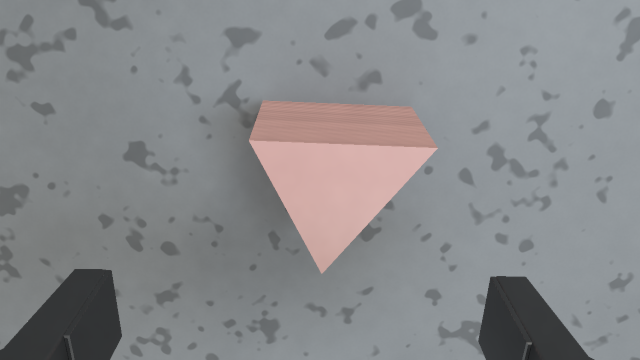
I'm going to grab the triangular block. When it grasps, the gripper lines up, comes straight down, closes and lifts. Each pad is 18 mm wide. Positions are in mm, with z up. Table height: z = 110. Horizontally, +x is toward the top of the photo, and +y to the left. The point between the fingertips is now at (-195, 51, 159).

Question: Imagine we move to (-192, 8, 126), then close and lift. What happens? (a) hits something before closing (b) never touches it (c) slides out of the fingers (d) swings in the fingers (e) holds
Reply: a

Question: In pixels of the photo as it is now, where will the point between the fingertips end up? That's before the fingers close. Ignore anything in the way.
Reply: (455, 223)

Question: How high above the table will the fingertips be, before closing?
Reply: 16 mm
